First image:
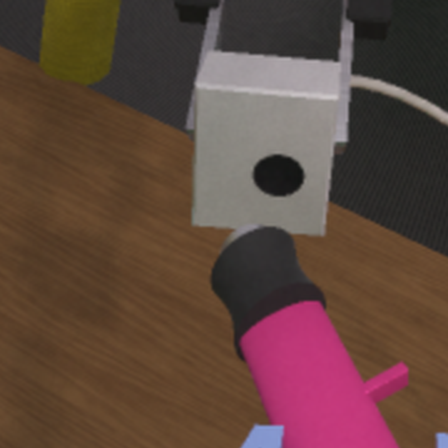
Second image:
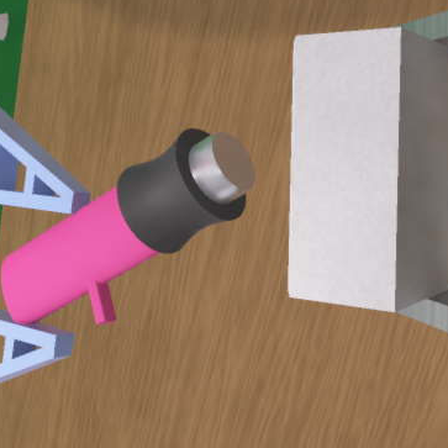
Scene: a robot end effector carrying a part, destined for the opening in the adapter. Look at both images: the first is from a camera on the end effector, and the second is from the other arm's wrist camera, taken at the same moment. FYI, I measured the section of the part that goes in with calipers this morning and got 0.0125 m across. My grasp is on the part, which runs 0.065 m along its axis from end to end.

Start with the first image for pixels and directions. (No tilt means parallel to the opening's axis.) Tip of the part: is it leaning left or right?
Left.
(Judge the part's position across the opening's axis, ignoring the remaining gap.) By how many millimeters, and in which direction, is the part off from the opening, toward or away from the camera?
2.2 mm toward the camera
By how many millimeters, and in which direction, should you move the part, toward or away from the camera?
2.2 mm away from the camera
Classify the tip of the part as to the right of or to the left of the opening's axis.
Left
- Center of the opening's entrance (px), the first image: (278, 175)
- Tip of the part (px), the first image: (245, 246)
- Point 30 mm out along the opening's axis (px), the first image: (264, 272)
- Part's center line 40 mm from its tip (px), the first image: (323, 414)
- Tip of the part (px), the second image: (234, 160)
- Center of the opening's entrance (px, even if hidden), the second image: (367, 192)
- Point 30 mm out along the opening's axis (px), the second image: (224, 185)
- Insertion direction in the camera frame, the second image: [0.85, 0.02, -0.53]
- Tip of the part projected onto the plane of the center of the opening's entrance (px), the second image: (361, 164)
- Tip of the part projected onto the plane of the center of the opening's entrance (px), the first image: (260, 166)
